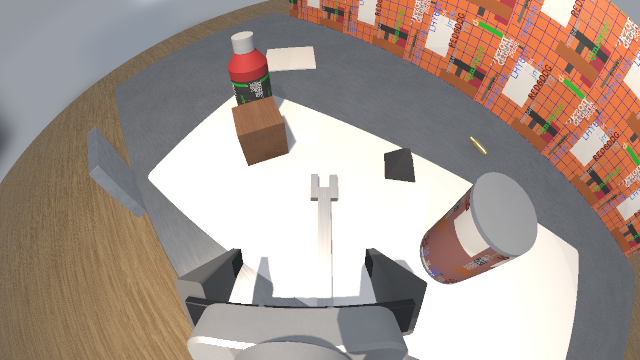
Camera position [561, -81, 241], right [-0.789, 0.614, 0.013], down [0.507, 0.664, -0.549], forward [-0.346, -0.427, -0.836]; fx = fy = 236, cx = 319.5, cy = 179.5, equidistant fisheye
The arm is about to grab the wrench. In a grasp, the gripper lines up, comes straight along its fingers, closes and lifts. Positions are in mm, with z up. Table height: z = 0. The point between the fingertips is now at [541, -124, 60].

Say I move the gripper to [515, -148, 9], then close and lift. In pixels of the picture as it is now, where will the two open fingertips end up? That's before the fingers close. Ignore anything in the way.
[265, 237] and [359, 236]

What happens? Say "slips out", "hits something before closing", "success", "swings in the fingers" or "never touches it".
success

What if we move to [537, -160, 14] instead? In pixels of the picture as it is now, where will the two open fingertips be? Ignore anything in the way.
[241, 238] and [336, 238]

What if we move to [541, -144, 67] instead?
[228, 233] and [350, 234]

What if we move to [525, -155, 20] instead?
[252, 233] and [349, 233]

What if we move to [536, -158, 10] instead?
[244, 240] and [338, 241]

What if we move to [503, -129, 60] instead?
[278, 225] and [393, 223]

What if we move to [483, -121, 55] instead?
[303, 222] and [412, 218]

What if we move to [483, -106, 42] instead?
[313, 240] and [418, 235]
